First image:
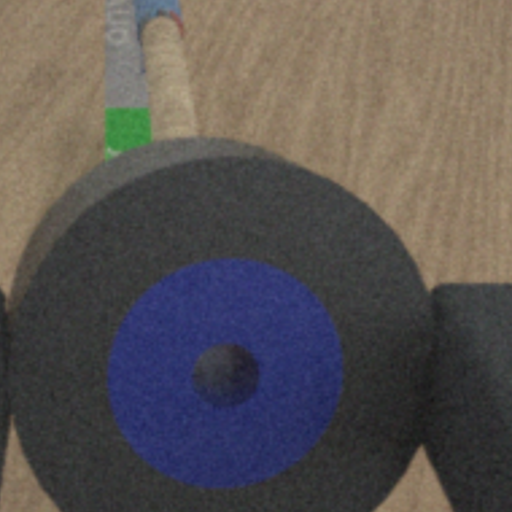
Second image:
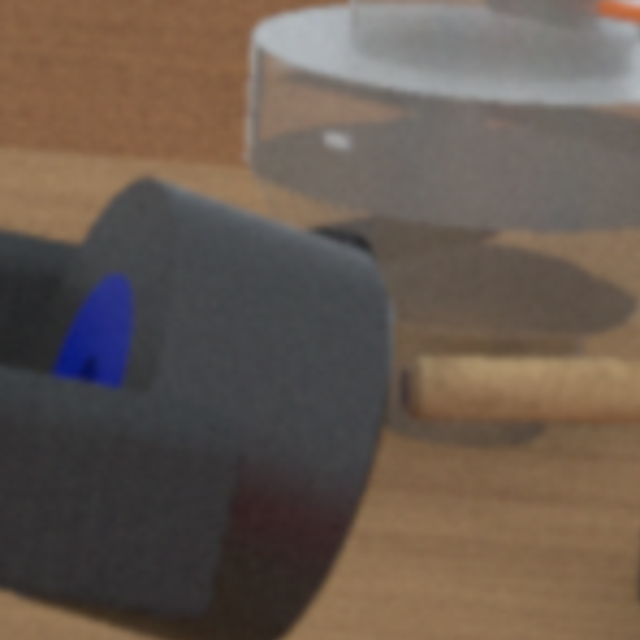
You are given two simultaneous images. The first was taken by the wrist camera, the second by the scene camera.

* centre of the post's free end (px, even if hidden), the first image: (187, 224)
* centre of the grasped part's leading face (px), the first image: (193, 323)
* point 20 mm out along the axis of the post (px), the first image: (203, 336)
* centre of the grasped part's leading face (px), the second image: (300, 460)
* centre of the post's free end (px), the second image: (404, 387)
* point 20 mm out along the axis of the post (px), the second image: (155, 384)
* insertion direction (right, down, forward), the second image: [0.97, -0.02, 0.22]
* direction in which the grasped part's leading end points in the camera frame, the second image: [0.89, 0.25, 0.39]
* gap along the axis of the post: 8.1 mm
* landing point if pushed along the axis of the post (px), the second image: (399, 461)
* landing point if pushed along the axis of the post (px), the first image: (187, 280)

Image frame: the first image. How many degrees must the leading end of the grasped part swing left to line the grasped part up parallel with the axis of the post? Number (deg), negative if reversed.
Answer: -6

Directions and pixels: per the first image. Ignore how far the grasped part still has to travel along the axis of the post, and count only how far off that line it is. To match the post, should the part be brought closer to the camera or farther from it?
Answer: Closer

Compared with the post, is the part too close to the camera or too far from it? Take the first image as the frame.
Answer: Too far

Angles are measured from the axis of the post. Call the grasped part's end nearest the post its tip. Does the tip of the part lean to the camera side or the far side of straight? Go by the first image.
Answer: It leans to the far side, by 18°.

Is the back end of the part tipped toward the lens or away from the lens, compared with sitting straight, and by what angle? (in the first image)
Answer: Toward the lens, 18°
